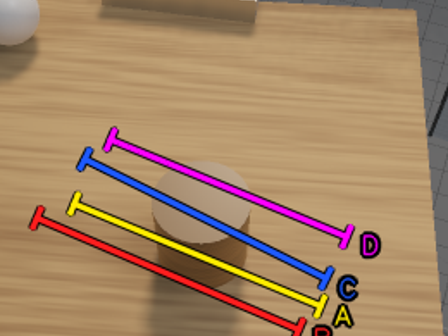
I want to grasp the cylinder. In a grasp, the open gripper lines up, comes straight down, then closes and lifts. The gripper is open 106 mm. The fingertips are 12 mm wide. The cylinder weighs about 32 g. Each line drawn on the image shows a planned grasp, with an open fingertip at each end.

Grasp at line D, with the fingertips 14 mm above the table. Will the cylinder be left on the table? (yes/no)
yes
